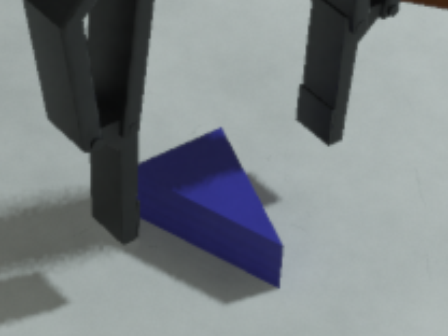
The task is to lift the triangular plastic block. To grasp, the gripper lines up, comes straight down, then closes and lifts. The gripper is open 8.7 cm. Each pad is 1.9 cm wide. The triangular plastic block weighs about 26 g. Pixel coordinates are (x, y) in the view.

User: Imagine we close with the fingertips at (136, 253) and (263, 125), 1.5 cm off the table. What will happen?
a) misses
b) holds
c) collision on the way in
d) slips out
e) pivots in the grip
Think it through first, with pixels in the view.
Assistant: Way in: clear.
The fingers overlap it by 0.6 cm from their tips.
Width at the pads: 4.0 cm
Once gripped, the pads press on it head-on.
Weight: about 26 g
Center of mass: (208, 200), 0.6 cm horizontally from the middle of where it's gripped
The pads can hold that.
Answer: b
